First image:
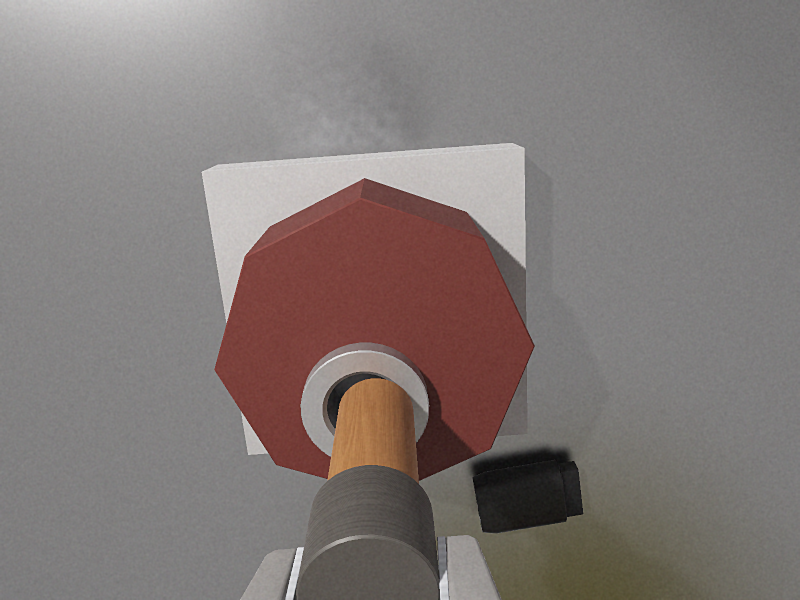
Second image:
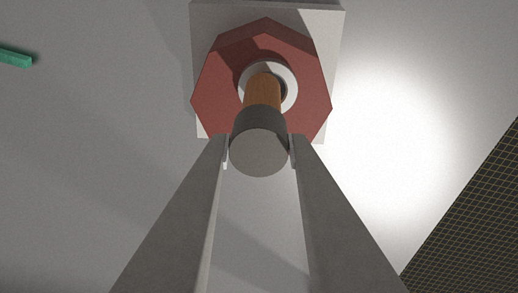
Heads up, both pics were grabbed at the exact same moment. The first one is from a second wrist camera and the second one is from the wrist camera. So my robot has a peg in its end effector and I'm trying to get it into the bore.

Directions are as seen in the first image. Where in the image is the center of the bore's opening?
(365, 410)

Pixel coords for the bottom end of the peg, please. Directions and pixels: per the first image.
(376, 412)

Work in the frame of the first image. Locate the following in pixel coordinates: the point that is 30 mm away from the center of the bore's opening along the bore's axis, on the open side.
(361, 463)

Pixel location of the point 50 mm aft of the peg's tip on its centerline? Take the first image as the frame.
(371, 512)

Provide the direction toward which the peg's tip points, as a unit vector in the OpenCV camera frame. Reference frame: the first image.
[-0.02, -0.31, 0.95]

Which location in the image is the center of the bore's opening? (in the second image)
(267, 90)

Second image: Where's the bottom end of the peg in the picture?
(262, 89)

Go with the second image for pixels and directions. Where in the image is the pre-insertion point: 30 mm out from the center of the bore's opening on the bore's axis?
(266, 111)

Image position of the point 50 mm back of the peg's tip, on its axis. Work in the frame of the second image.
(260, 126)

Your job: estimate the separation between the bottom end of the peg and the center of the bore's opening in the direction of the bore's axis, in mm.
0.2 mm

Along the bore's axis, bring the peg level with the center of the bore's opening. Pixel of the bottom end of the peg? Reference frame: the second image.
(262, 89)

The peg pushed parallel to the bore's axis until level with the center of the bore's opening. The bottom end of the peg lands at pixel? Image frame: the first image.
(376, 412)

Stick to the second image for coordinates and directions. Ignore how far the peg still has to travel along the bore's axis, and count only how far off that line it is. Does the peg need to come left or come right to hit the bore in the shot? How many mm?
Right, 3.4 mm

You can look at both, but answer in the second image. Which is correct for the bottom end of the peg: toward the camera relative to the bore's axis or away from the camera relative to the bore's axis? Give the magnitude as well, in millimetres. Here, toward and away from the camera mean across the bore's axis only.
Toward, 0.8 mm

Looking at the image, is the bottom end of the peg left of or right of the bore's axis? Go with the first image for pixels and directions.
Right

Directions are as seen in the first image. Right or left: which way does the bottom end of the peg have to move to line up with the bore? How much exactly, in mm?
Left, 3.4 mm
